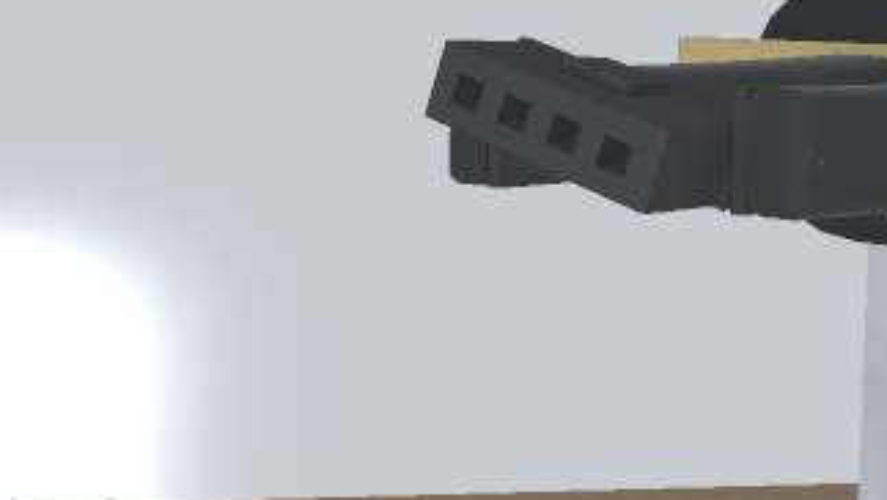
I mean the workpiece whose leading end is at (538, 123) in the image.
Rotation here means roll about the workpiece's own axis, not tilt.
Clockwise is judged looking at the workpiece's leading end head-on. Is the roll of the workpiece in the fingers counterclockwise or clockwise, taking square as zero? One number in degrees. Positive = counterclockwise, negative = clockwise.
-17
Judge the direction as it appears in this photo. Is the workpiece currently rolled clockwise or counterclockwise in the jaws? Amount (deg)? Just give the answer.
clockwise, 17°
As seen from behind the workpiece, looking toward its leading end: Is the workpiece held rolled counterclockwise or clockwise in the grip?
counterclockwise
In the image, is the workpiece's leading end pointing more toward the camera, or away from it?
toward
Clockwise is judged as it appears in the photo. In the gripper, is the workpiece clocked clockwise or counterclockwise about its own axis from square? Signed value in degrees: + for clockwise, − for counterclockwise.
17
